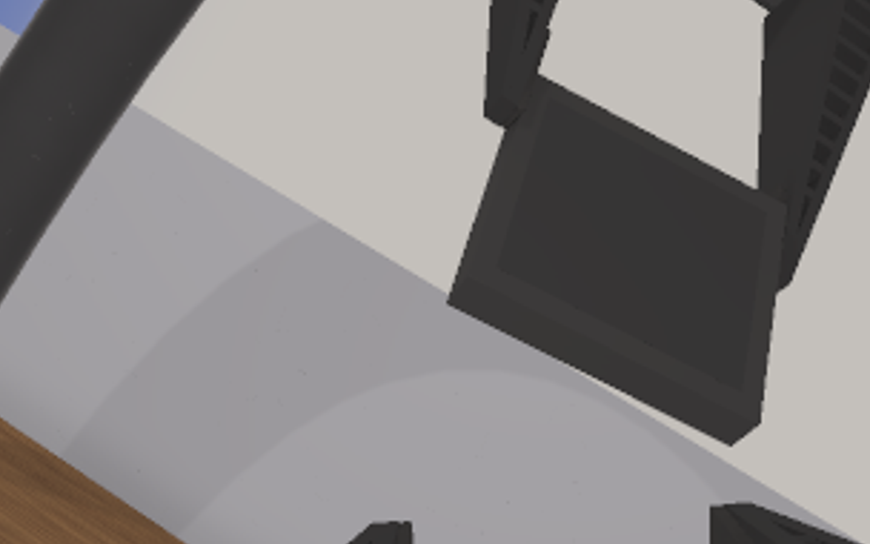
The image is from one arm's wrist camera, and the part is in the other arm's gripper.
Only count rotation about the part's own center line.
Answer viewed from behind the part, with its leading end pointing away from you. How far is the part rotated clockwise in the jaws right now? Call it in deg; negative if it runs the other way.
6
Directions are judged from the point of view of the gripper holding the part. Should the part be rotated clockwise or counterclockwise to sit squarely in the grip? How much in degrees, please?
Counterclockwise, 6 deg
